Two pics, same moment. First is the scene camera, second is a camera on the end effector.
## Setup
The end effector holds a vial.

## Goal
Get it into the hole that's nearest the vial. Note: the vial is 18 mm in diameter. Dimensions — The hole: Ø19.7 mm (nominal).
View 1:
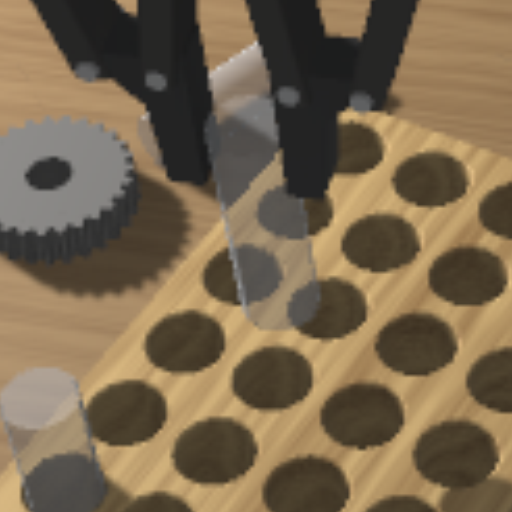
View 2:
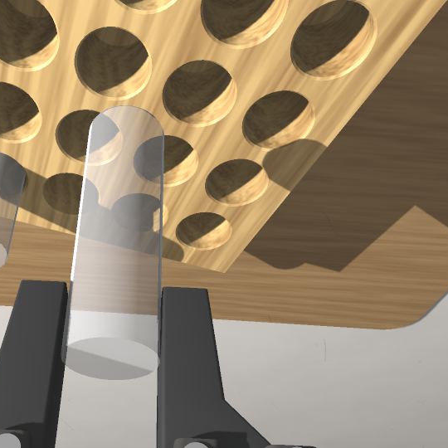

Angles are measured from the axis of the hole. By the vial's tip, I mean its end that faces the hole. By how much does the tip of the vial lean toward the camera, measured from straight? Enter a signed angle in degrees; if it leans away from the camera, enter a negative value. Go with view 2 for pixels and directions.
3°
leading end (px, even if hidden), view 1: [281, 303]
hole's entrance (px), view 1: [274, 378]
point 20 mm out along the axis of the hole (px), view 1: [264, 323]
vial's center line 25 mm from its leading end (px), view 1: [267, 233]
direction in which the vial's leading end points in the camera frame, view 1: [0.06, 0.63, 0.78]
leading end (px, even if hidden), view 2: [126, 134]
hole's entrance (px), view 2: [113, 65]
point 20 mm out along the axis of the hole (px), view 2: [108, 112]
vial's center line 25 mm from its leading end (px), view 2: [121, 214]
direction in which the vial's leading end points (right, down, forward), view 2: [0.04, -0.87, 0.50]
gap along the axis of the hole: 27.9 mm
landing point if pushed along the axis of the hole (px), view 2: [131, 67]
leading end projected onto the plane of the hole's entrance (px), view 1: [293, 381]
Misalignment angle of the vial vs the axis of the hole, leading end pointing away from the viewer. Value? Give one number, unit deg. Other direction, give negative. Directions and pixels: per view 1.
2
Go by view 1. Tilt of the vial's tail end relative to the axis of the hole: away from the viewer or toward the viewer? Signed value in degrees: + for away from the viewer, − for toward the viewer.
-2
